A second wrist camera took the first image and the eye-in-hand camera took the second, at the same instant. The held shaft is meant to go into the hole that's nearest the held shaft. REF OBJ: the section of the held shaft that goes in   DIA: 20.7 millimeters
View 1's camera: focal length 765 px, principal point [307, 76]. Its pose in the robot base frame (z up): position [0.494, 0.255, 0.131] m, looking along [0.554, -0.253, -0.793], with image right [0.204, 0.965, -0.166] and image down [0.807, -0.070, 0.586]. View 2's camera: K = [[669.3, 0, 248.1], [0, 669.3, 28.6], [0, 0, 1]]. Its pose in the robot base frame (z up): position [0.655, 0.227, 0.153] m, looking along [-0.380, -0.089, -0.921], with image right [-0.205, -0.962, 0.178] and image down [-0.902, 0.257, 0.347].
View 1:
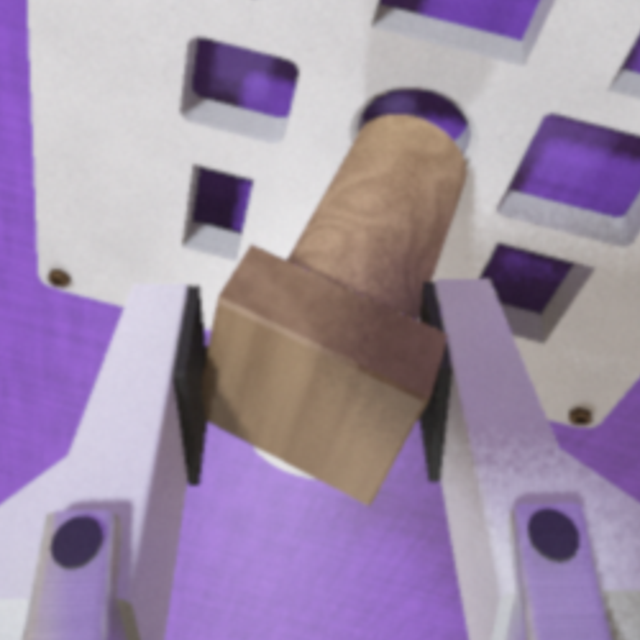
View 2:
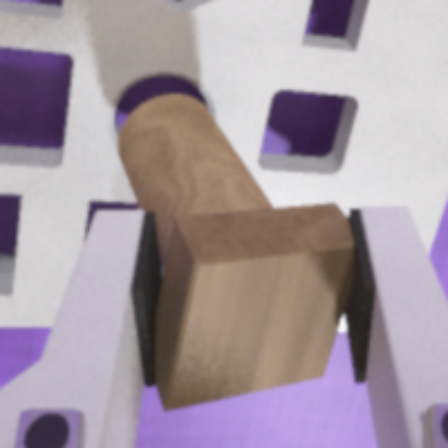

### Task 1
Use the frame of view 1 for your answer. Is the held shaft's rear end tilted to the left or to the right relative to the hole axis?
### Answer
Left
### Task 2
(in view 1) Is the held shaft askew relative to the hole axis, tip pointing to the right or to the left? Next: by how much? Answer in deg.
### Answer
Right, 12°
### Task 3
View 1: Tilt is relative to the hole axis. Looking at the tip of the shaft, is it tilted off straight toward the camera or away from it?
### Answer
Away
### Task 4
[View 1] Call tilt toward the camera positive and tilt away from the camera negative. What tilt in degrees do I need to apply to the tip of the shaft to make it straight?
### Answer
+4°
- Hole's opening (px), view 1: [412, 137]
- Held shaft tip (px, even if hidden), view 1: [411, 157]
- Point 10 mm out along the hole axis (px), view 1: [409, 175]
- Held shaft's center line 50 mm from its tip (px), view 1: [307, 387]
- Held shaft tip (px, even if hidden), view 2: [164, 133]
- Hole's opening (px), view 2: [162, 121]
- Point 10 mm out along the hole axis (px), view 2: [165, 144]
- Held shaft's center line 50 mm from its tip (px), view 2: [258, 309]
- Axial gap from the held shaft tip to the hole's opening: 5.5 mm
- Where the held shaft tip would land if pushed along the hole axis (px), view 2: [162, 121]
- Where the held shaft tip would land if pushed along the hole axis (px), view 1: [412, 137]
